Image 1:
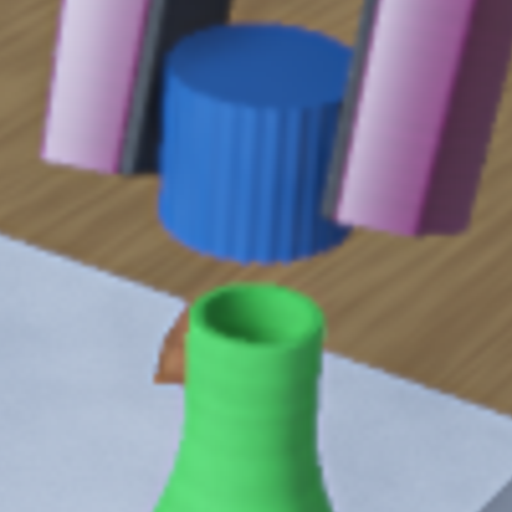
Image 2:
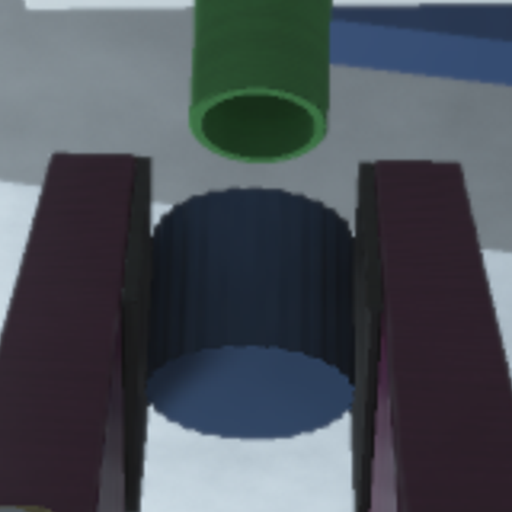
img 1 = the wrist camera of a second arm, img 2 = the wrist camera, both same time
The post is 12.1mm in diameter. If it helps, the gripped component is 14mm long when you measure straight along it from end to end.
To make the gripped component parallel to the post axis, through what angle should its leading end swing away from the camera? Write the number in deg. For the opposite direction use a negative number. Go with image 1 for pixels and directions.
0
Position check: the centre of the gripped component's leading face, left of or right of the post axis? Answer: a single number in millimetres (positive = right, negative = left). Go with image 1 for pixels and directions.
-0.5
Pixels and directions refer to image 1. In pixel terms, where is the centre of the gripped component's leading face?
(256, 216)
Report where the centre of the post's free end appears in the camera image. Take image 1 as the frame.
(257, 314)
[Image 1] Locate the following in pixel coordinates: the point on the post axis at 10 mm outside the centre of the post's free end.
(263, 214)
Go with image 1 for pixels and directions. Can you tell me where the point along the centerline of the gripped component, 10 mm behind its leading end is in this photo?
(263, 112)
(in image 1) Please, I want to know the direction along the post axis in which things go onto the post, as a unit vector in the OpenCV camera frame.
[-0.04, 0.86, 0.52]
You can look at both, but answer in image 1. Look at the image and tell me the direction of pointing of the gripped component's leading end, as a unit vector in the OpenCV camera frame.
[-0.05, 0.85, 0.52]
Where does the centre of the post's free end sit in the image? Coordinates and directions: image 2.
(258, 126)
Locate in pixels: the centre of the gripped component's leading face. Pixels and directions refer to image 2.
(253, 240)
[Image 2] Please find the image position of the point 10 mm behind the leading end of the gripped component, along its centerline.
(250, 346)
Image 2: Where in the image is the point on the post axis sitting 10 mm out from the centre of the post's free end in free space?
(255, 226)
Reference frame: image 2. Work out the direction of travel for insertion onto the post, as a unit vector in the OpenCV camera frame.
[0.05, -0.84, 0.53]
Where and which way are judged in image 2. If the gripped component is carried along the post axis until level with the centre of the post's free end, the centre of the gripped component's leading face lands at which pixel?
(256, 136)
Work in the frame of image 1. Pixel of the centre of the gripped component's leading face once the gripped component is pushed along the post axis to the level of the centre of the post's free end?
(250, 322)
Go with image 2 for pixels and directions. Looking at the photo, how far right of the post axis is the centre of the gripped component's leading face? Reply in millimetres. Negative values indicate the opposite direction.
-0.1
